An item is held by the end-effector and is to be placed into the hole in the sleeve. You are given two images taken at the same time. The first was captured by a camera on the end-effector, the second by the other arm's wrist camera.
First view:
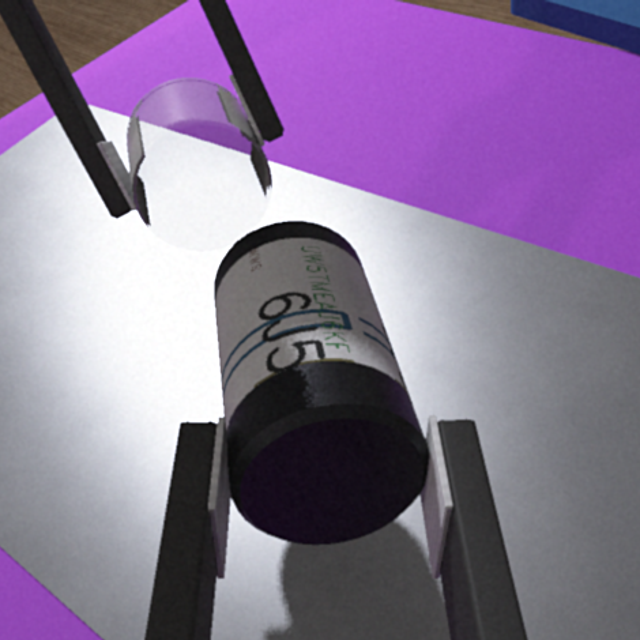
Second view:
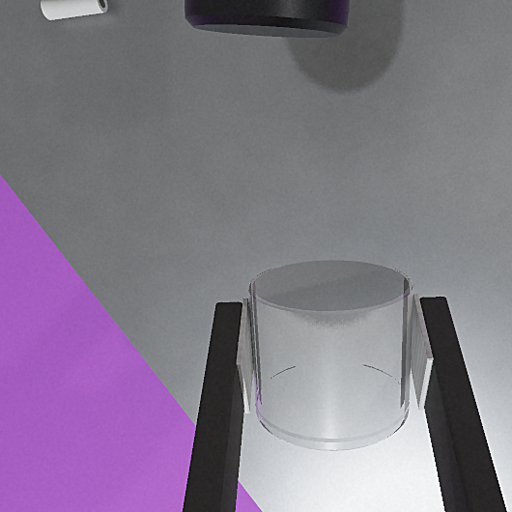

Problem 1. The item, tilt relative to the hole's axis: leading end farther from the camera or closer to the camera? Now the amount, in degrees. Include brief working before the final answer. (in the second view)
If it were straight, the item would be seen about 96° from end-on
It's seen about 94° from end-on
Its back end leans 96 - 94 = 2° closer to the camera, so its leading end points farther from the camera
Answer: farther, 2°

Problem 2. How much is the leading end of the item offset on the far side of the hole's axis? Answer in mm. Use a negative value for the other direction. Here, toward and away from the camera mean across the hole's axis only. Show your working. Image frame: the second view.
The second view: leading end at (266, 31), hole at (329, 282)
The first view: leading end at (288, 284), hole at (203, 190)
Let g be the gap along the axis, d the offset away from the second view's camera, and s the offset to the right in the second view
s ≈ -15.4 mm
In the second view it looks 66.3 mm out along the axis: 0.95 g + 0.32 d + 0.02 s = 66.3
In the first view it looks 30.5 mm out along the axis: 0.45 g + 0.87 d + 0.2 s = 30.5
Solving: g = 69.2 mm, d = 2.8 mm
Answer: 2.8

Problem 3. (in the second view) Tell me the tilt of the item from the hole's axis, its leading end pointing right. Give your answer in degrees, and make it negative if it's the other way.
-5

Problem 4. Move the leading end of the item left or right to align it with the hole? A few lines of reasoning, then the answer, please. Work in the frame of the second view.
Leading end at (266, 31), hole at (329, 282)
Gap along the axis ≈ 69.4 mm
Pushed straight in, it lands at (278, 281)
Its miss has a component of 51.1 px left
Scale that way ≈ 3.33 px/mm
Offset = 51.1 / 3.33 = 15.3 mm
Answer: right
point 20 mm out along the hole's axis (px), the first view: (211, 217)
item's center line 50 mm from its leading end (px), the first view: (314, 402)
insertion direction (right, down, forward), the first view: [-0.21, -0.64, 0.74]
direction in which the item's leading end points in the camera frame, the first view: [-0.12, -0.65, 0.75]
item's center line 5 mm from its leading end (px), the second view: (267, 10)
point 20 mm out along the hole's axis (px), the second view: (328, 216)
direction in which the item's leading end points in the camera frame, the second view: [-0.05, 0.94, 0.34]
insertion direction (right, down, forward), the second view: [0.03, 0.95, 0.31]
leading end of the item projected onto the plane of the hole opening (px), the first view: (246, 176)
